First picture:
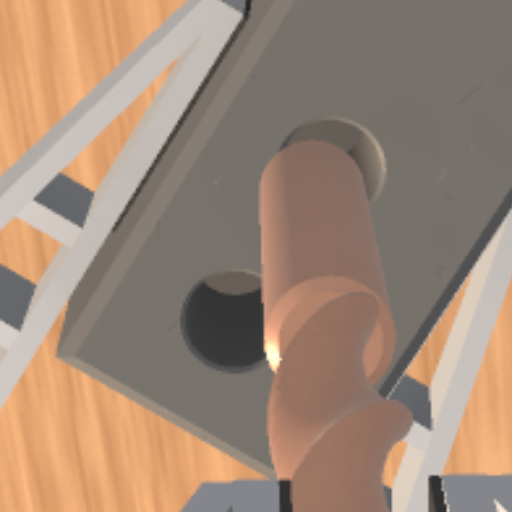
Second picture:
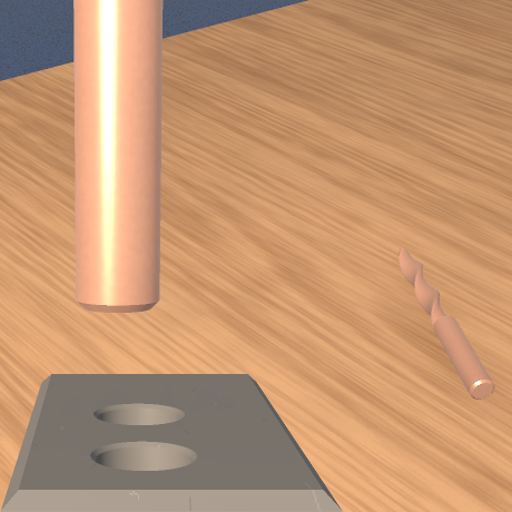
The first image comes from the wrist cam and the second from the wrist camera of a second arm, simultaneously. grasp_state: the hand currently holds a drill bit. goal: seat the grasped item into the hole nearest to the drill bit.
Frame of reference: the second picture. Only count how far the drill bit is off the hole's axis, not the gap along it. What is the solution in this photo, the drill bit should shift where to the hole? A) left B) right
B
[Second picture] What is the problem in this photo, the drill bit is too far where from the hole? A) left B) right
A
